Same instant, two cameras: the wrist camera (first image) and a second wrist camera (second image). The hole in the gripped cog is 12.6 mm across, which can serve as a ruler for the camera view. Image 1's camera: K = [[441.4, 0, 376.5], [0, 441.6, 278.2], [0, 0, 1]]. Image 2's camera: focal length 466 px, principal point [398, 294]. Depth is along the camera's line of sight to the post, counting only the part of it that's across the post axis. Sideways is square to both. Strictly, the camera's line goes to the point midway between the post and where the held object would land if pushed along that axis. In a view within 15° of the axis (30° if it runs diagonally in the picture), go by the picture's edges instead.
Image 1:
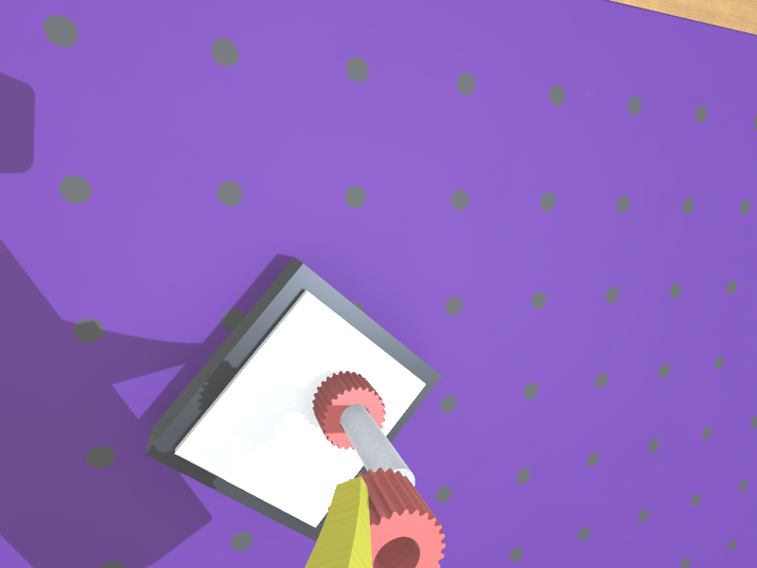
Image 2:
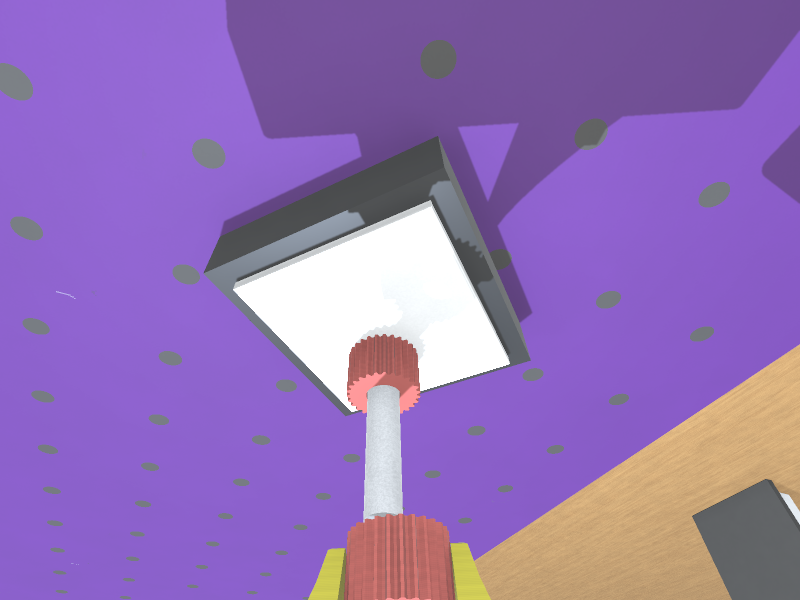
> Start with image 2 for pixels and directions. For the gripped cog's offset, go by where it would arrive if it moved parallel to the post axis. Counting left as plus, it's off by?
-4 mm
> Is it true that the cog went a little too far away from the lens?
No
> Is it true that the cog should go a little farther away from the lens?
Yes
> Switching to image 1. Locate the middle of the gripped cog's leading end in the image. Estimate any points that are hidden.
[372, 511]
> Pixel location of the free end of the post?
[397, 485]
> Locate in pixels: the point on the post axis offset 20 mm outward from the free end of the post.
[426, 531]
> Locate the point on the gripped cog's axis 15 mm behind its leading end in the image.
[392, 550]
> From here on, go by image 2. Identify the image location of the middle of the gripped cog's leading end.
[398, 534]
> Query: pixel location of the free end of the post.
[383, 521]
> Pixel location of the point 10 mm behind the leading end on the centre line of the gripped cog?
[399, 576]
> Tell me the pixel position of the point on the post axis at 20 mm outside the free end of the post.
[383, 599]
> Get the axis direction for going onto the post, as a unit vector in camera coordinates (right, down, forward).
[-0.02, -0.67, 0.74]
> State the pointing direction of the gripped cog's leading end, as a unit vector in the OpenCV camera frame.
[-0.02, -0.67, 0.74]
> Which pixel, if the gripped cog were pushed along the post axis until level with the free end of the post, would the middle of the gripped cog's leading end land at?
[397, 505]
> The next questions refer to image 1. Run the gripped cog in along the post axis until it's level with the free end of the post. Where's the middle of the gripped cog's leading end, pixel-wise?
[363, 494]
